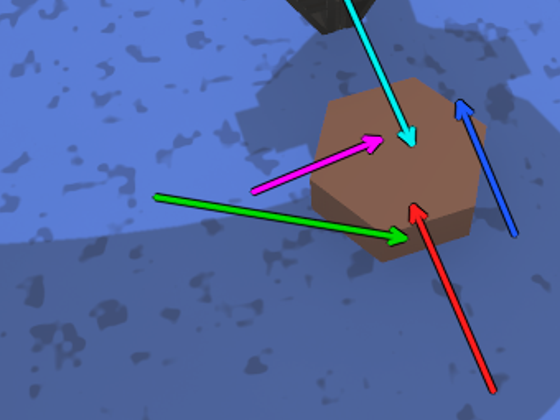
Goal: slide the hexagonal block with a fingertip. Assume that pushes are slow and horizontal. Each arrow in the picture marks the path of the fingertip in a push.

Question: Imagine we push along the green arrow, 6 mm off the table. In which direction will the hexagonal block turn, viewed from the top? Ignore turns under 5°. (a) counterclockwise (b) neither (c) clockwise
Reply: a
